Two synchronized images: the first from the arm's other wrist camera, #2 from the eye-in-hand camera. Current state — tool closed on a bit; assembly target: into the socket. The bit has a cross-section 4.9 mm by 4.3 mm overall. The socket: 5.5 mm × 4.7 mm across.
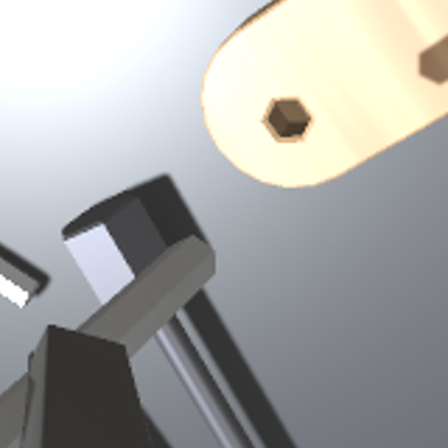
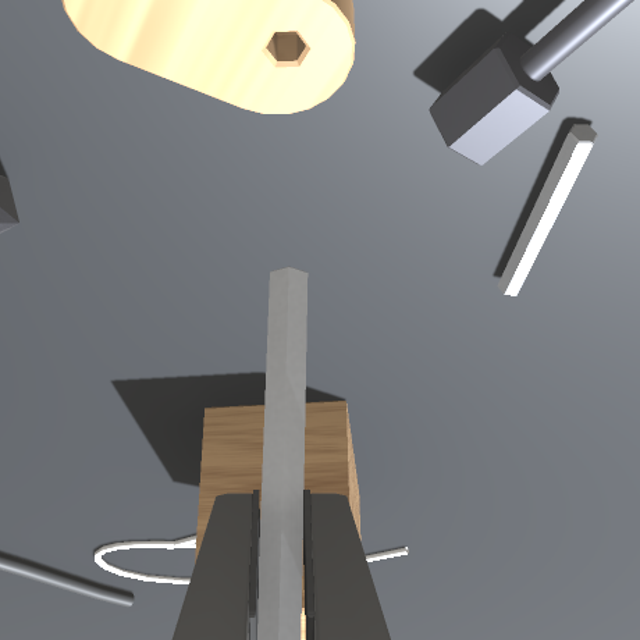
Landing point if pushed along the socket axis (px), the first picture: (283, 123)
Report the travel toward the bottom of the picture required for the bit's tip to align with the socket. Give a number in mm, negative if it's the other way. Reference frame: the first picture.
-0.5
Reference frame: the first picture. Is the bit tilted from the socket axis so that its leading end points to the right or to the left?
Right
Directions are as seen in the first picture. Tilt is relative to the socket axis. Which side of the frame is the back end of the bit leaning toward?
Left
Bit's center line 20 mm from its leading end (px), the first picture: (99, 347)
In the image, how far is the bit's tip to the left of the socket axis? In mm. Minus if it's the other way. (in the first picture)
0.5
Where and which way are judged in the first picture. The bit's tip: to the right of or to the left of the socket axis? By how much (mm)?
0.5 mm left
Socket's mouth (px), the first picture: (287, 119)
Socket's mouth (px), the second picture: (286, 49)
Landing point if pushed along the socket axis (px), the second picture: (291, 50)
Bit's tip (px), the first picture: (195, 258)
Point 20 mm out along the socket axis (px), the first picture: (246, 182)
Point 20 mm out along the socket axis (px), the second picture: (284, 159)
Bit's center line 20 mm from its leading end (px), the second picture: (284, 443)
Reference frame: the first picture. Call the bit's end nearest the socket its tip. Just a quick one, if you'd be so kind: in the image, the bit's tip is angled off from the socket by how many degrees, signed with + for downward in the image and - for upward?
+4°
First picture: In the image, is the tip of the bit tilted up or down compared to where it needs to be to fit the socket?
down
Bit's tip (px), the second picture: (288, 275)
